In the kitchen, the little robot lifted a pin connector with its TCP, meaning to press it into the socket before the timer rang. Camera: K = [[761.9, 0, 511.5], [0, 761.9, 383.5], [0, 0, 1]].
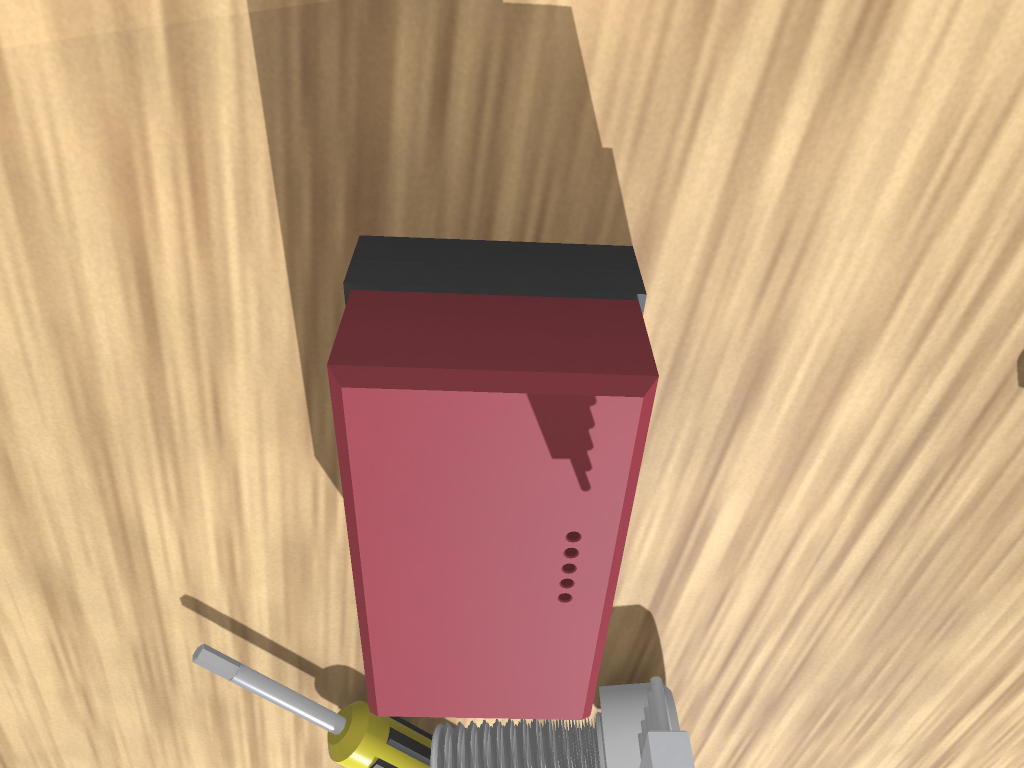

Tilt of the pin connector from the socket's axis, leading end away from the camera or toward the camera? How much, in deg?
3° toward
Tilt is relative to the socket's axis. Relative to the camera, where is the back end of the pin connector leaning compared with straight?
Away from the camera
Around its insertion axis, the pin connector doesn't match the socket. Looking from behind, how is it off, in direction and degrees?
Counter-clockwise by 3°
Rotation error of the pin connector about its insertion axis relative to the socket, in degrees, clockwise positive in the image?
-3
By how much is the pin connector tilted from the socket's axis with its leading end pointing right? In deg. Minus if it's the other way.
1
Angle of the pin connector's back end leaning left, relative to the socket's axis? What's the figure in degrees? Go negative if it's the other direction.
1
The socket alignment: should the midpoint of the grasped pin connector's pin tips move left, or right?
Left
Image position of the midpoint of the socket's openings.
(569, 568)
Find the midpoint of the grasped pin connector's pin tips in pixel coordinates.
(649, 708)
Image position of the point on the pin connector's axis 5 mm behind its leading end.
(654, 748)
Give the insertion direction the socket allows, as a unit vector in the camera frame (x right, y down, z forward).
[-0.01, -0.60, 0.80]
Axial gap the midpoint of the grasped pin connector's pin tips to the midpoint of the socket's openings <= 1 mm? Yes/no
No
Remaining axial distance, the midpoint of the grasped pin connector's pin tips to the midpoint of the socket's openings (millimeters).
22.6 mm
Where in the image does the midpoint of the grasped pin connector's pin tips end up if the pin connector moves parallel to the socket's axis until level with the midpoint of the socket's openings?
(626, 566)
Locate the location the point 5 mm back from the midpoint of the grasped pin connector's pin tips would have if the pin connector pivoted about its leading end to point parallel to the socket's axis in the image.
(655, 747)
